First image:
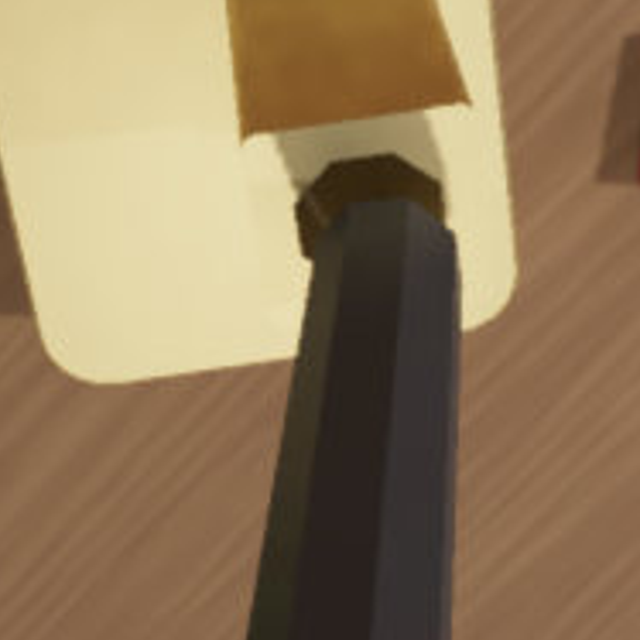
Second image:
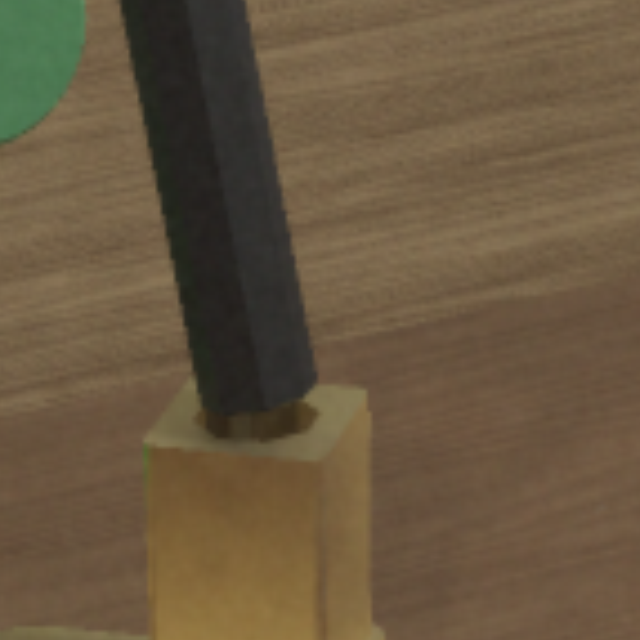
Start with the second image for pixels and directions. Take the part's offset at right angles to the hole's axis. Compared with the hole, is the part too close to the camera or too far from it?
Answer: Too close
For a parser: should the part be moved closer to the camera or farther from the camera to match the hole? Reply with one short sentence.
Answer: It should be moved farther from the camera.
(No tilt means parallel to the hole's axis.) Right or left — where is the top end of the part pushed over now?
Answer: It is pushed over to the left.
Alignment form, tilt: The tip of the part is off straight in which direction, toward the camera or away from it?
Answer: The tip is off straight by 6° toward the camera.
